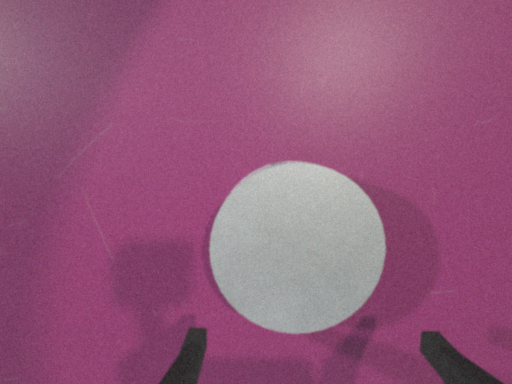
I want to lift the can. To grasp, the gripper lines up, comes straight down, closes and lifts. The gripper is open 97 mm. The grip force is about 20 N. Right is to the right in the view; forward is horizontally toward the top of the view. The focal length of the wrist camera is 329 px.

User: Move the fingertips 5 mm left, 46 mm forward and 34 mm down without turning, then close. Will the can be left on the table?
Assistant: No

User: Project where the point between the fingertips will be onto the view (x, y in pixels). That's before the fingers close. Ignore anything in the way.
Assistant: (295, 225)

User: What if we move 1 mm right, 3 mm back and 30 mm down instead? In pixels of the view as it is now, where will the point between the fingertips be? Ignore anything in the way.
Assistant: (305, 313)

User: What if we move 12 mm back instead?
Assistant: (312, 362)

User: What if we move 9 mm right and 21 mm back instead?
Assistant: (331, 381)
